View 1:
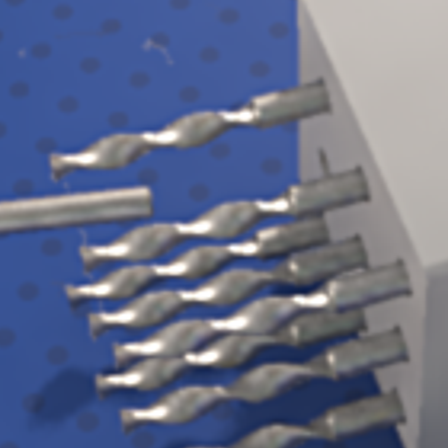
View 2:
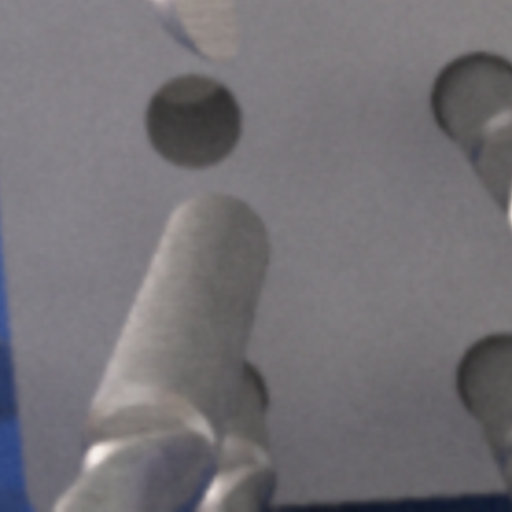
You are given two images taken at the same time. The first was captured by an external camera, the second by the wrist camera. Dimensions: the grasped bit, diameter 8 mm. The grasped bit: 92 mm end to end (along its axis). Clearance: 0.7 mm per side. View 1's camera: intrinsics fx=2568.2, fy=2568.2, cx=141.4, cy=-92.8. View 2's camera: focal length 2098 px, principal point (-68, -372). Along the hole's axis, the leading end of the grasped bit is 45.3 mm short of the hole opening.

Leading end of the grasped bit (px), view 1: (151, 202)
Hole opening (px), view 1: (324, 164)
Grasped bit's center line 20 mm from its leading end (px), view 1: (70, 211)
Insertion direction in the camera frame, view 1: [0.96, -0.24, 0.15]
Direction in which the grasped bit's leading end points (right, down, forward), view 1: [0.99, -0.10, 0.09]
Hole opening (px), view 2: (193, 121)
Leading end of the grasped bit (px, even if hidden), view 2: (218, 242)
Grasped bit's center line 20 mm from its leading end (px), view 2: (188, 331)
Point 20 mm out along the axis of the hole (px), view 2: (204, 186)
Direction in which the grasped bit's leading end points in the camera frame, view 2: [0.23, -0.02, 0.97]
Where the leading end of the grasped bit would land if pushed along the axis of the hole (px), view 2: (190, 83)
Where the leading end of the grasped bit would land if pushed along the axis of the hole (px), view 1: (324, 155)

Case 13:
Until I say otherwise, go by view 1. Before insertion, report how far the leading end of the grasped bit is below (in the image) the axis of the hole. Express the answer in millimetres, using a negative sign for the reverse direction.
-2

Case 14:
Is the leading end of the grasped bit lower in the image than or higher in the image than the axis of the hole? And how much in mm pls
2 mm higher

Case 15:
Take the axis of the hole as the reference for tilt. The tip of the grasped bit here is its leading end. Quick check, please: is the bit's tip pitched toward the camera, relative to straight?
Yes

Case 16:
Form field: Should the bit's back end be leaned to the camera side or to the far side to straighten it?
The back end should be leaned 3° to the camera side.

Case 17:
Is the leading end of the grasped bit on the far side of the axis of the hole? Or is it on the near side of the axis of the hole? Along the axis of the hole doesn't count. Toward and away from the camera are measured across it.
Near side

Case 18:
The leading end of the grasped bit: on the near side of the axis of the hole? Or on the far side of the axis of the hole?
Near side

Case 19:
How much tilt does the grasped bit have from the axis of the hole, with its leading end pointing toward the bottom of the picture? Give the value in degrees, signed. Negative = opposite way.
9

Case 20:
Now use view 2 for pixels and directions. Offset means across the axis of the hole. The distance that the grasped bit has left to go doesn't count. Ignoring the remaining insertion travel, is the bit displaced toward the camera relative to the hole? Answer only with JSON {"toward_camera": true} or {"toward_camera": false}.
{"toward_camera": true}

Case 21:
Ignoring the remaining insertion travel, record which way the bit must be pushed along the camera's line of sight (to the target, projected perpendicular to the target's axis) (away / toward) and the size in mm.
Away, 4 mm
